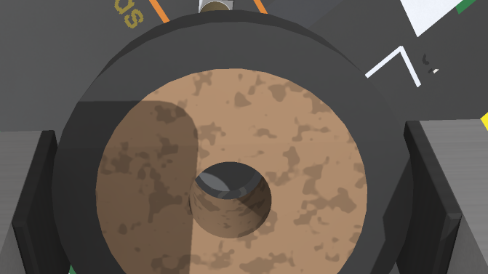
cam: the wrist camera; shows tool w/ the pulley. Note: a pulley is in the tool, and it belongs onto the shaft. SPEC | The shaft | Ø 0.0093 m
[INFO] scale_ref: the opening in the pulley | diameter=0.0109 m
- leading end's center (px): (227, 165)
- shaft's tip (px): (226, 162)
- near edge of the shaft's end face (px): (224, 133)
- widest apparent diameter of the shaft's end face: 61 px
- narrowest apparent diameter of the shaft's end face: 57 px
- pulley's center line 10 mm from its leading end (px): (229, 192)
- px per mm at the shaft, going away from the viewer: 6.2
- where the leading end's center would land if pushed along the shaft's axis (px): (227, 162)
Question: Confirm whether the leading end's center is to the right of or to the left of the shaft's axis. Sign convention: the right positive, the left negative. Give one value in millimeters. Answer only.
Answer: 0.1
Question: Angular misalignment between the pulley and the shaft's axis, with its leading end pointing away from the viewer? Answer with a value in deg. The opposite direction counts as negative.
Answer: 0.1
